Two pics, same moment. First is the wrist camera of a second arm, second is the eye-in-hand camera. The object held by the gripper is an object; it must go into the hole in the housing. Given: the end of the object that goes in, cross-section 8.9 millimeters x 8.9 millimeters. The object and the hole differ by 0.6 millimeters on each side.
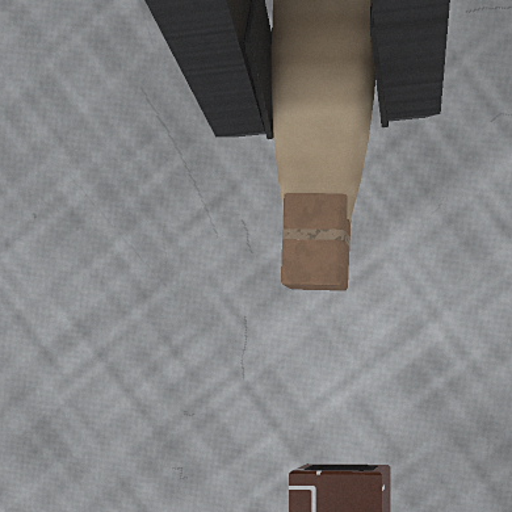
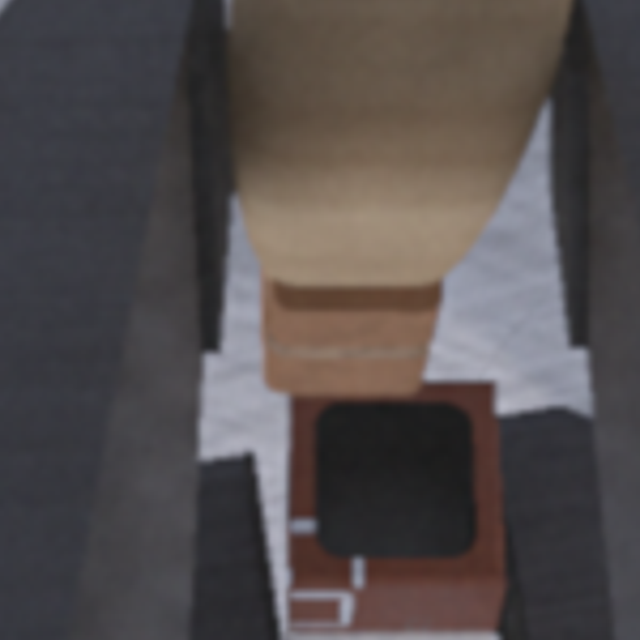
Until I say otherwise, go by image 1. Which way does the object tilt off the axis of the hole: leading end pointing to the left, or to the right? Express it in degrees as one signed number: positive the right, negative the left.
-3
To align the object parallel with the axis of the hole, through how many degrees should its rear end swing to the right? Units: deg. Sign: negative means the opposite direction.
-3
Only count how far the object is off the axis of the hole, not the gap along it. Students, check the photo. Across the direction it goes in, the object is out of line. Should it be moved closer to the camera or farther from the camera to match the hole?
Closer
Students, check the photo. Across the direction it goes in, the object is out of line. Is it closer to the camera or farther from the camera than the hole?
Farther
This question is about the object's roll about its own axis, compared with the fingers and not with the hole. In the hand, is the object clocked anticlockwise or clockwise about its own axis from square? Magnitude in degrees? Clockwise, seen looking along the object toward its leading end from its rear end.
Anticlockwise, 1°
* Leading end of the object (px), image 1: (314, 287)
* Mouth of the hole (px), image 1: (341, 467)
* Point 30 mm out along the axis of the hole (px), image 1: (341, 259)
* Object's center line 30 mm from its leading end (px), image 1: (323, 73)
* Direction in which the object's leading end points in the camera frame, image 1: [-0.04, 0.99, 0.10]
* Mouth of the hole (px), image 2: (394, 479)
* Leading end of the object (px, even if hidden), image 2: (340, 320)
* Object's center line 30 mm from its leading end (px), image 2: (382, 85)
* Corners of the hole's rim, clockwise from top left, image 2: (313, 401), (473, 401), (478, 559), (314, 558)
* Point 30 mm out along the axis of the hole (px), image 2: (414, 299)
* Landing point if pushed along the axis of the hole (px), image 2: (331, 475)
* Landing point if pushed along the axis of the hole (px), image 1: (315, 467)
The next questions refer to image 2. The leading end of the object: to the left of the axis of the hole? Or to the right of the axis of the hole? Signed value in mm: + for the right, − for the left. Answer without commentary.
-4
